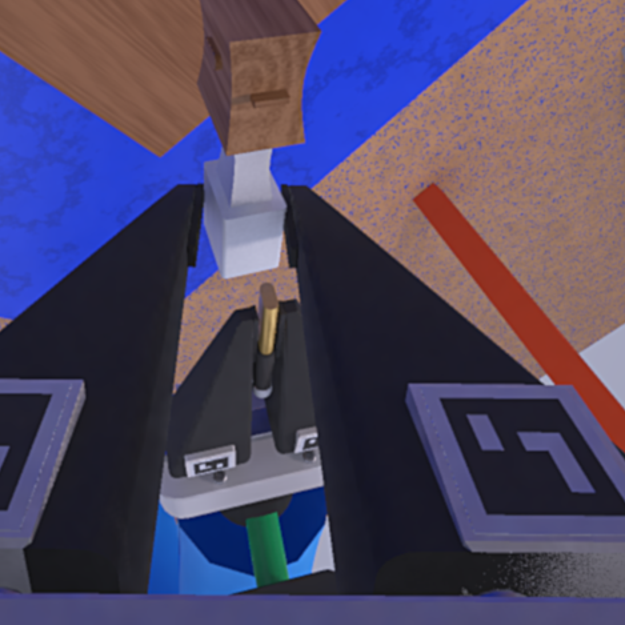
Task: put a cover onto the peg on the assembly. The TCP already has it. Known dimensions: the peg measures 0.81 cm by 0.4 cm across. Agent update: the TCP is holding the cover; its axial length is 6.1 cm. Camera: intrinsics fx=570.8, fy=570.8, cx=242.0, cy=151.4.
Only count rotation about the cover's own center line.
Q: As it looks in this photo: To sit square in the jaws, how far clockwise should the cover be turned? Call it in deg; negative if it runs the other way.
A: +17

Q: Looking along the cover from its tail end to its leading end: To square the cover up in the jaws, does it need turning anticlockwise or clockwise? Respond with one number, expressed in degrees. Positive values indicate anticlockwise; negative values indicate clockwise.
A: -17

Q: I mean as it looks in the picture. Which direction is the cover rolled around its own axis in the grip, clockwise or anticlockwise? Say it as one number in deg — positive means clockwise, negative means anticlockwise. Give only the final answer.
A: -17

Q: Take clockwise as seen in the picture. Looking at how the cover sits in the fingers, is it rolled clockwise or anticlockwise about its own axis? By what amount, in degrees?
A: Anticlockwise, 17 degrees
